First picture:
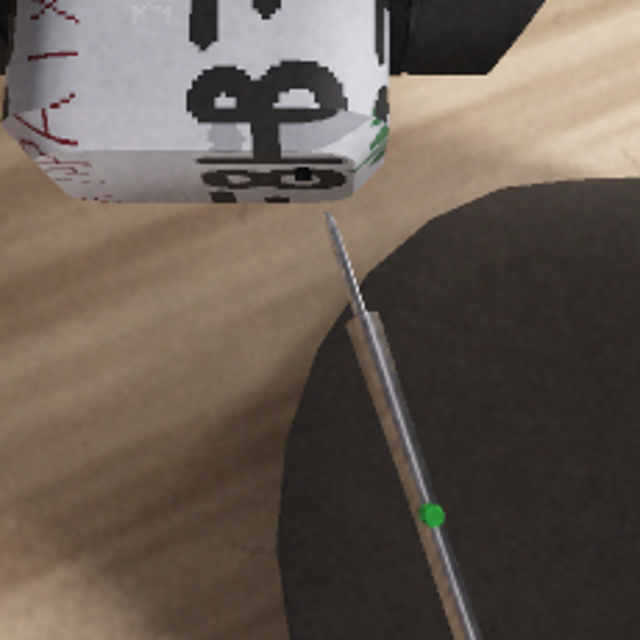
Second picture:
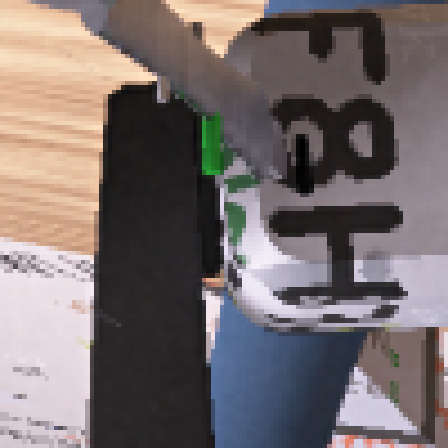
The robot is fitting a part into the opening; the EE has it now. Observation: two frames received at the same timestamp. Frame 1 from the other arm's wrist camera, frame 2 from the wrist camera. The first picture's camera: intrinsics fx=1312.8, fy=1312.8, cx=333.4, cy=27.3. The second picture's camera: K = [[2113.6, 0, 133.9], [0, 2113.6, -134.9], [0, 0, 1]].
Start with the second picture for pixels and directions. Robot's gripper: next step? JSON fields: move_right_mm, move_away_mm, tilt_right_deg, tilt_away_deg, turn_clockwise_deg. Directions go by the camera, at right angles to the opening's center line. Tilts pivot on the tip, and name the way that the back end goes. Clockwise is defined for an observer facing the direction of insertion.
{"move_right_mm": 1.5, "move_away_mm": 0.6, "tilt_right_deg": 17, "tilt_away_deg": 7, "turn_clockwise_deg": 0}
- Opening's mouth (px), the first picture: [303, 174]
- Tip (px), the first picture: [327, 215]
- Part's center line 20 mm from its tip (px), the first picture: [430, 525]
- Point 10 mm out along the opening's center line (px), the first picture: [302, 329]
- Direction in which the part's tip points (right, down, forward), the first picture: [-0.32, -0.90, 0.29]
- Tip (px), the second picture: [283, 156]
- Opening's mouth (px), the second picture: [303, 165]
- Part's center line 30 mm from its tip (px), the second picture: [157, 35]
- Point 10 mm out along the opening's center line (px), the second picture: [315, 127]
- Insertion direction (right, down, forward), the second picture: [-0.01, 0.39, 0.92]
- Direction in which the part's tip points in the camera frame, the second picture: [0.31, 0.35, 0.88]
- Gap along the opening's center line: 2.7 mm
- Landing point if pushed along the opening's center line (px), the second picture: [280, 166]
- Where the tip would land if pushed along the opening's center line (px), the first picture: [327, 174]
